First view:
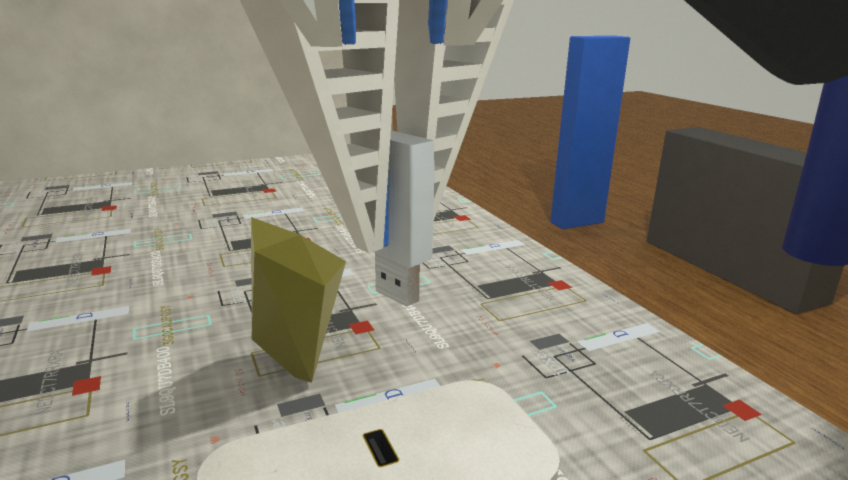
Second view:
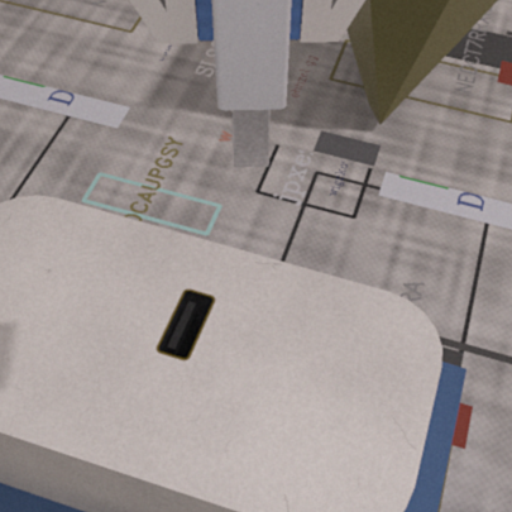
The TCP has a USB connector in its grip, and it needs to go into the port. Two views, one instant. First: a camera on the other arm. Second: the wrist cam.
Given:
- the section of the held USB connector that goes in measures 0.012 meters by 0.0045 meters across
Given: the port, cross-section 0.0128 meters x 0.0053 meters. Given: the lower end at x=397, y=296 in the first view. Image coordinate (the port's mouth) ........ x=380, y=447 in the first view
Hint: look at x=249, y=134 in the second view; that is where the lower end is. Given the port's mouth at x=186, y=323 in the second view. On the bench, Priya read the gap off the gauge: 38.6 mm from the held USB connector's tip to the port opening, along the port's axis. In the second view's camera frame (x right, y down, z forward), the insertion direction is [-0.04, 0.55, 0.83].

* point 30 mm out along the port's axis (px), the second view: x=170, y=210
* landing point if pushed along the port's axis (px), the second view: x=250, y=294
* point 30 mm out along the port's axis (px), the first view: x=379, y=350
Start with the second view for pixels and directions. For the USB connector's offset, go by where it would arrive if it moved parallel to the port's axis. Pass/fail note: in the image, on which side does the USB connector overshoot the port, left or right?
Right
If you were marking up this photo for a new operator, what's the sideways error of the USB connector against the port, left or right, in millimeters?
Right, 11 mm
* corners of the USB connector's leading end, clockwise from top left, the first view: x=375, y=291, x=387, y=285, x=419, y=301, x=406, y=307
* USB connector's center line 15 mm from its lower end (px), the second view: x=249, y=39
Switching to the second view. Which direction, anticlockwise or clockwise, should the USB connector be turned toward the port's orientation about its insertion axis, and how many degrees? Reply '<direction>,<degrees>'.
clockwise,22
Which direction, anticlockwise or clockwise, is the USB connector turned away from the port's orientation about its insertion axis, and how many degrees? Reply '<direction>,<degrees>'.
anticlockwise,22
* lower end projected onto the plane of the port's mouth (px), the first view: x=397, y=418
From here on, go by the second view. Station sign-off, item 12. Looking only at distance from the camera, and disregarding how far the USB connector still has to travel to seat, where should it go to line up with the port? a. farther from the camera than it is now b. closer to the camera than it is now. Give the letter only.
b
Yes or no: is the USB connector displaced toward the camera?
No
